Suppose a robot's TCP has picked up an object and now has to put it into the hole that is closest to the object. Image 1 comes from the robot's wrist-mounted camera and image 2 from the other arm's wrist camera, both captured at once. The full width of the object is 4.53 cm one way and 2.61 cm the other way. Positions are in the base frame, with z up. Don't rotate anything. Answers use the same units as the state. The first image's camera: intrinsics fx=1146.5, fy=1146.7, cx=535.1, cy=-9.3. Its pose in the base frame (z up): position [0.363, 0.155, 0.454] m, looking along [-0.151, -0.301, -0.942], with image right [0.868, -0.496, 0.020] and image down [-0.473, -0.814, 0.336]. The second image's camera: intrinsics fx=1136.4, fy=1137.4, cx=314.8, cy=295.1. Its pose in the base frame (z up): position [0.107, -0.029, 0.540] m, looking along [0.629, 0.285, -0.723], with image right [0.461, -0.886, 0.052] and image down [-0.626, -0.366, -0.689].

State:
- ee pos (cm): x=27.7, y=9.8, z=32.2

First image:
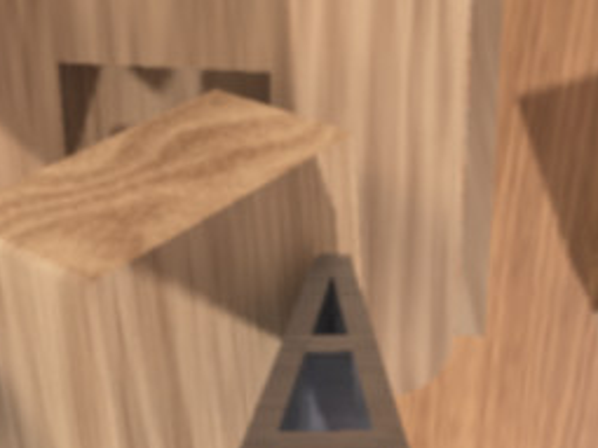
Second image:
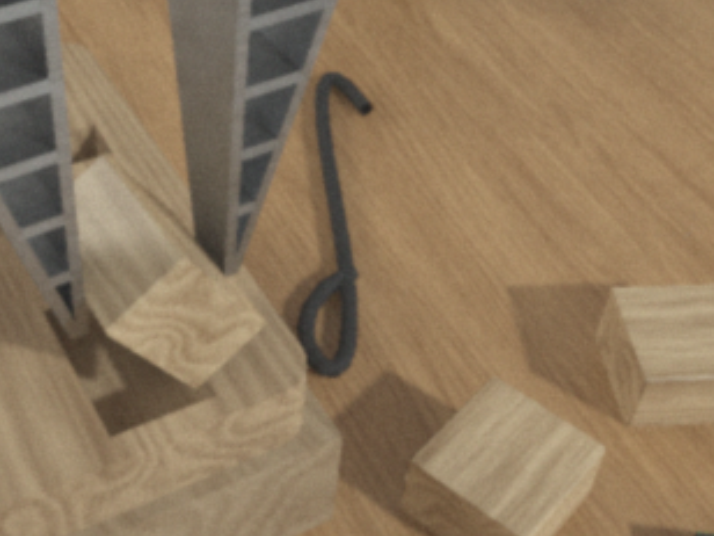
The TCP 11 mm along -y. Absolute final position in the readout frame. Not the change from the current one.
x=27.7, y=8.7, z=32.2
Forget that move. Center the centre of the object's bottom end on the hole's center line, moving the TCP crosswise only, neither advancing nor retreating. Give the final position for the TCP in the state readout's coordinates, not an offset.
x=25.9, y=10.8, z=32.2
